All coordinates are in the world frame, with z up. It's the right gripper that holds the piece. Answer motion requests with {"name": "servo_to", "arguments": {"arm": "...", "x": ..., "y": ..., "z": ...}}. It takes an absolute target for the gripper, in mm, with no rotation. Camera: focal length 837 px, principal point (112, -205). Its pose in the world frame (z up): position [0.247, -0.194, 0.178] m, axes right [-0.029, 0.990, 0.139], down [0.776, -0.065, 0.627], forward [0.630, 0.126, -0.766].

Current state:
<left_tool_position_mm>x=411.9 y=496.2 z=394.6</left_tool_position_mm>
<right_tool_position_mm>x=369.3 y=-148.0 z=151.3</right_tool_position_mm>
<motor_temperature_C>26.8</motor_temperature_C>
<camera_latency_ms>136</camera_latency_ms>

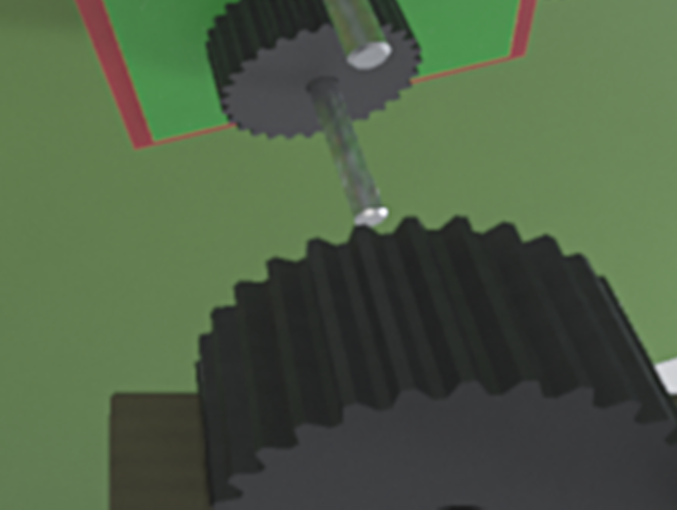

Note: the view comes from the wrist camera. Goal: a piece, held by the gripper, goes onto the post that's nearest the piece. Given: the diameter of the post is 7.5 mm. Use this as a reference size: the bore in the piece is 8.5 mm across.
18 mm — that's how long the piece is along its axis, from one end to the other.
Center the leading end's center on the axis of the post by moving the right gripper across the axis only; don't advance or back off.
{"name": "servo_to", "arguments": {"arm": "right", "x": 373.6, "y": -133.6, "z": 151.3}}
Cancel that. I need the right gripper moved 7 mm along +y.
{"name": "servo_to", "arguments": {"arm": "right", "x": 369.3, "y": -141.0, "z": 151.3}}
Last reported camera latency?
136 ms
